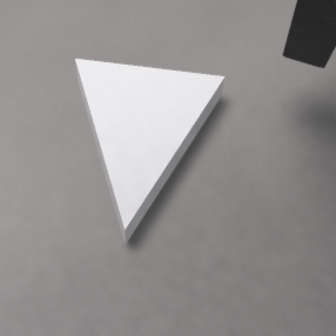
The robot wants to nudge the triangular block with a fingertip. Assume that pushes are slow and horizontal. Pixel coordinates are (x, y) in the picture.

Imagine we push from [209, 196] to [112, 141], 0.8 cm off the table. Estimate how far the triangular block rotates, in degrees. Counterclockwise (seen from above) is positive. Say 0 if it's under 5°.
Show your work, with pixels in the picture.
In the picture, it goes mostly left.
The center of mass is at [141, 127].
The push's line passes below the center of mass.
Pushing left, below the center of mass, turns it clockwise.
Answer: -42
